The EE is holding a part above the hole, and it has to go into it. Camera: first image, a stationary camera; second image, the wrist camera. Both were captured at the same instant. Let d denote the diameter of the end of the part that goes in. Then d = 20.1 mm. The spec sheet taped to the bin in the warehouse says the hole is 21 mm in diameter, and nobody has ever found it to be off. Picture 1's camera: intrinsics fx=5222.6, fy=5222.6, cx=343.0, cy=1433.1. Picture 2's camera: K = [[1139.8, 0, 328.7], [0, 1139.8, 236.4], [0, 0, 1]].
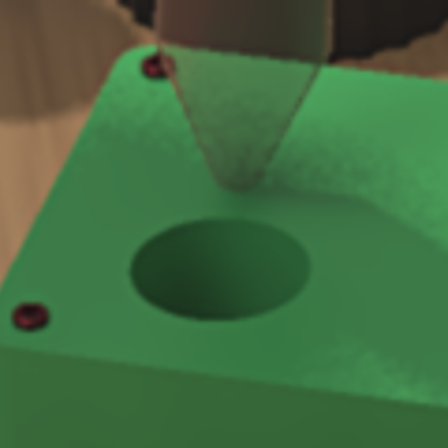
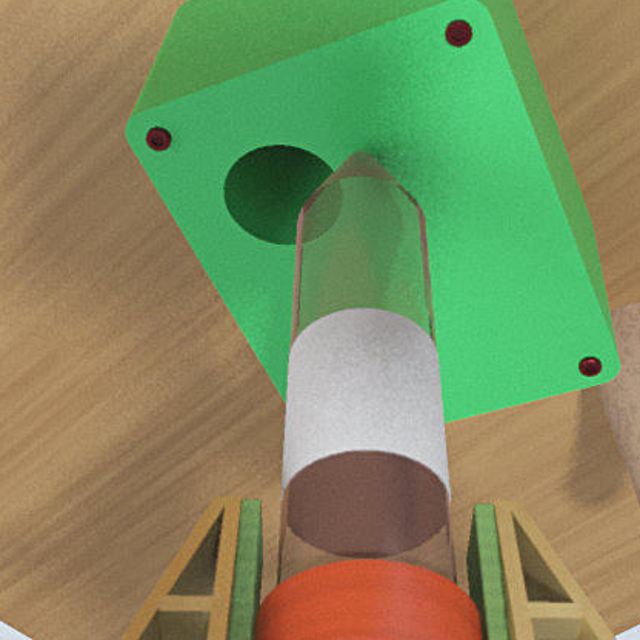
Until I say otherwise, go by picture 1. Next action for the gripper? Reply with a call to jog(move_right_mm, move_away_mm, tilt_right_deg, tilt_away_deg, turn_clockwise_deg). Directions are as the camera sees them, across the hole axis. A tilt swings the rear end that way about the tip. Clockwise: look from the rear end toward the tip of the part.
jog(-2.2, -15.7, -4, -1, 0)
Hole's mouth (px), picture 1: [220, 268]
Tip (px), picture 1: [236, 180]
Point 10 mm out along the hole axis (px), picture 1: [217, 194]
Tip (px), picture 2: [360, 163]
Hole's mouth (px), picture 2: [283, 196]
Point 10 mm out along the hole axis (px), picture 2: [276, 229]
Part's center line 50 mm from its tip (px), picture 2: [363, 374]
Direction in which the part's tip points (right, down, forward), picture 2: [0.01, -0.62, 0.79]
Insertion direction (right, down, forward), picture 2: [0.07, -0.58, 0.81]
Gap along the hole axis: 1.6 mm
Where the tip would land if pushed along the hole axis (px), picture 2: [361, 158]
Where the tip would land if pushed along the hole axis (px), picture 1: [236, 192]
